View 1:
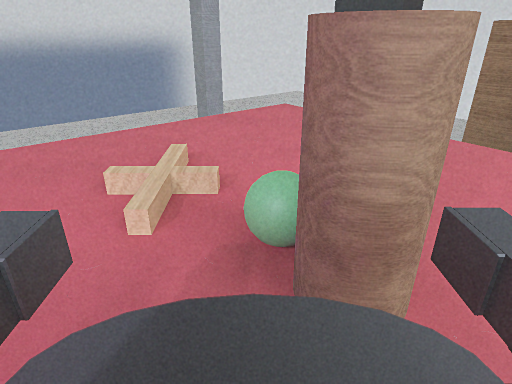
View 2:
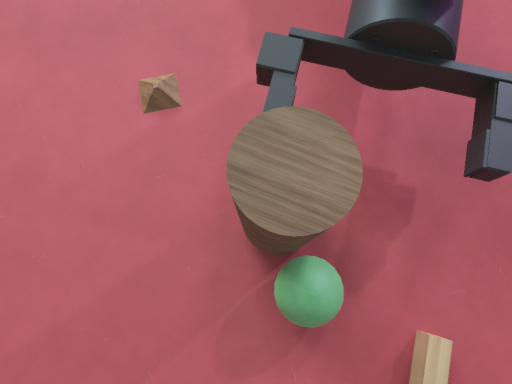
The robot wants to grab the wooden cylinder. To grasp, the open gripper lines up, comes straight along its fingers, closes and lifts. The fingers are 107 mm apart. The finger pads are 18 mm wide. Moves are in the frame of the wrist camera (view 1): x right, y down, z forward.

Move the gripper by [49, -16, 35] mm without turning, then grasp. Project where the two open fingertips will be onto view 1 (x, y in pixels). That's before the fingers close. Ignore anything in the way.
[241, 184] and [511, 182]

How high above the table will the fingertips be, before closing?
57 mm

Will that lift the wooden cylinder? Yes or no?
Yes
